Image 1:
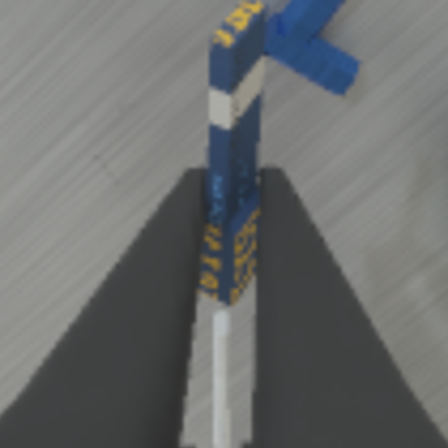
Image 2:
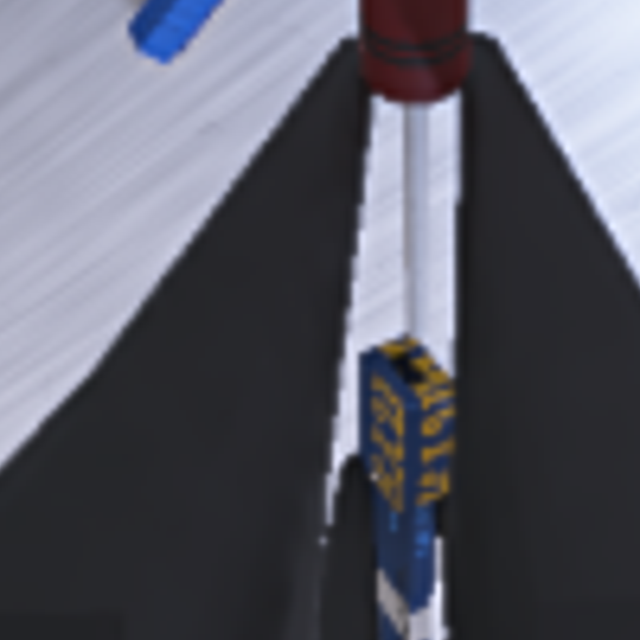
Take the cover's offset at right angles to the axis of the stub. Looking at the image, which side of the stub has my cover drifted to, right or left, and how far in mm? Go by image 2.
Left, 1.1 mm
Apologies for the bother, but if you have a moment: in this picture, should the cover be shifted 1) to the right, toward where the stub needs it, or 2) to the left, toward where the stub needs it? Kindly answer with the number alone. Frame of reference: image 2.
1
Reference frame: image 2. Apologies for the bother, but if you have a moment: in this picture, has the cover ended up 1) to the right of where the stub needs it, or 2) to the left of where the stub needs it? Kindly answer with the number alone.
2
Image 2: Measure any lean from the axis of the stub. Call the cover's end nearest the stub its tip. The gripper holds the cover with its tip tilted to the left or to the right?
The tip is tilted to the right.
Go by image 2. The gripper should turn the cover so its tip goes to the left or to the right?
So the tip goes to the left.
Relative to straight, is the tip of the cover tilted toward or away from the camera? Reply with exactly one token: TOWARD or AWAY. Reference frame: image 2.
AWAY
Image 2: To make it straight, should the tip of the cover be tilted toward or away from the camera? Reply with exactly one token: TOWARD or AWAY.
TOWARD
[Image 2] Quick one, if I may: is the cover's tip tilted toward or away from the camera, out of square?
Away
